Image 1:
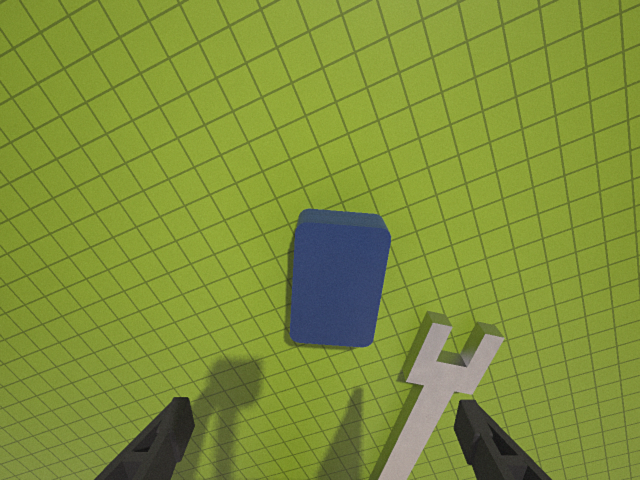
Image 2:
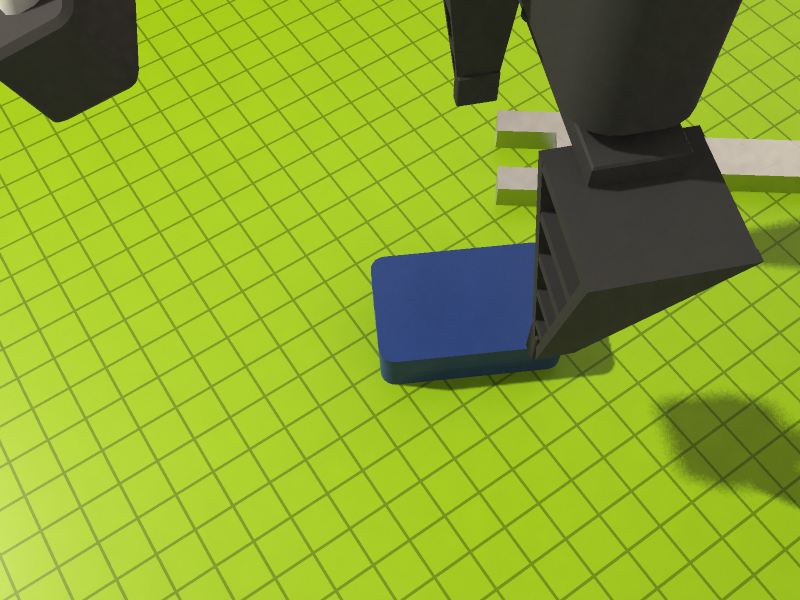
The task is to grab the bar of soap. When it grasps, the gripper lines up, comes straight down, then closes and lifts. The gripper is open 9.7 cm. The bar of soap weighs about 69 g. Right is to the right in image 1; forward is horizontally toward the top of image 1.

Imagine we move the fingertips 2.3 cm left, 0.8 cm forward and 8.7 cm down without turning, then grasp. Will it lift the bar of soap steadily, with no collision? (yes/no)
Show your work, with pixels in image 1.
Open fingertips: [204, 276] and [366, 276]
Their height above the table: 0.7 cm
Way in: a finger hits the bar of soap at [370, 300].
Answer: no
